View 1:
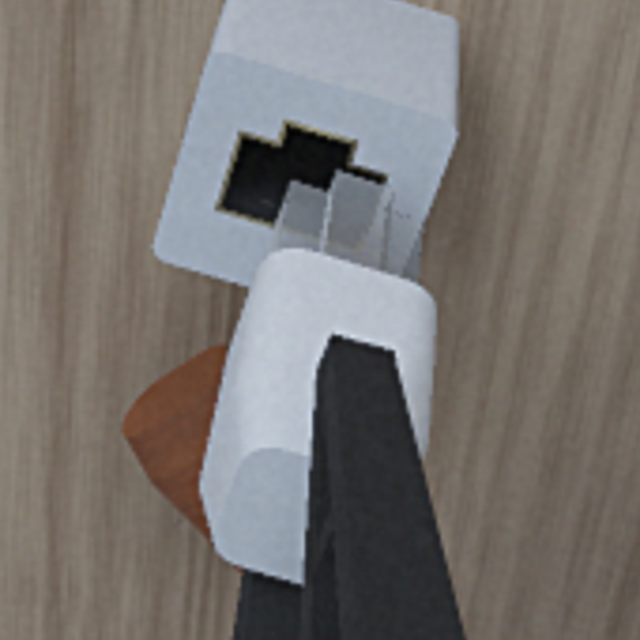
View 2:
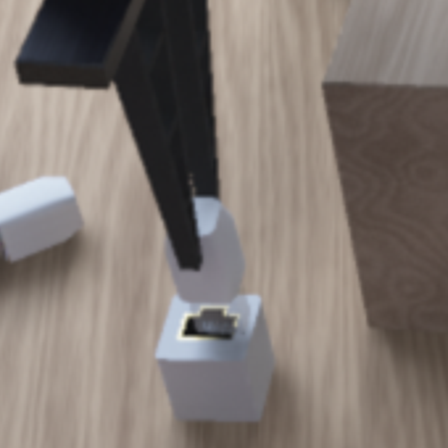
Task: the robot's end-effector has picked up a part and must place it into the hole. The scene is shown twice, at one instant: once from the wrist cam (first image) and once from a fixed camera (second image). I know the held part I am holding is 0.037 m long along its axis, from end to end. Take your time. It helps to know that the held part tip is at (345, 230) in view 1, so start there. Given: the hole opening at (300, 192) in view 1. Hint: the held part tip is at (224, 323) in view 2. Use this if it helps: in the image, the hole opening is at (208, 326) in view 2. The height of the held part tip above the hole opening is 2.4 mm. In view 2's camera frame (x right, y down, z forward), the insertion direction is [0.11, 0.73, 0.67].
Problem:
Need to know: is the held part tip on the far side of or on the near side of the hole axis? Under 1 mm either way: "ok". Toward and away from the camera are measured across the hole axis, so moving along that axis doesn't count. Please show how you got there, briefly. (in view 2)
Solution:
View 2: tip at (224, 323), hole at (208, 326)
View 1: tip at (345, 230), hole at (300, 192)
Let g be the gap along the axis, d the offset away from view 2's camera, and s the offset to the right in view 2
s ≈ 3.8 mm
In view 2 it looks -0.1 mm out along the axis: 0.71 g + 0.71 d = -0.1
In view 1 it looks 2.4 mm out along the axis: 0.48 g - 0.84 d - 0.24 s = 2.4
Solving: g = 2.4 mm, d = -2.6 mm
So: near side

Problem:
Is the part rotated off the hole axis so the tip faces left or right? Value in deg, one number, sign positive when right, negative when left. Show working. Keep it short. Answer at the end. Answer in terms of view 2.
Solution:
Tip at (224, 323)
20 mm back along its center line: (208, 266)
If it were straight, that would be at (208, 262)
The difference has a component of 1.4 px left
At about 4.42 px/mm, that's 1.4 / 4.42 = 0.3 mm
Its back end leans asin(0.3 / 20) = 1° that way, so its tip points right
So: 1

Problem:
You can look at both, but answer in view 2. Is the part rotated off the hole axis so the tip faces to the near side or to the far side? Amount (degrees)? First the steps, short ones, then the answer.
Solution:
Tip at (224, 323)
20 mm back along its center line: (208, 266)
If it were straight, that would be at (208, 262)
The difference has a component of 3.2 px to the near side
At about 3.01 px/mm, that's 3.2 / 3.01 = 1.1 mm
Its back end leans asin(1.1 / 20) = 3° that way, so its tip points to the far side
So: 3° to the far side
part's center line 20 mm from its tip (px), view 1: (325, 372)
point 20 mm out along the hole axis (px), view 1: (277, 317)
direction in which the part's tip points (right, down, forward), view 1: [0.11, -0.57, 0.81]
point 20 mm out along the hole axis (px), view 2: (192, 267)
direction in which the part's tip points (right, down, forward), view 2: [0.11, 0.69, 0.71]
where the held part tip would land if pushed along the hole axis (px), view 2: (226, 330)
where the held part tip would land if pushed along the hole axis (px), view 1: (347, 216)

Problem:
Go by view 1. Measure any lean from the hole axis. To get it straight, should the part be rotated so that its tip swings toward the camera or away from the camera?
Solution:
Away from the camera

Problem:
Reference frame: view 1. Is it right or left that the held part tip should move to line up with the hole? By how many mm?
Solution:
4.3 mm left
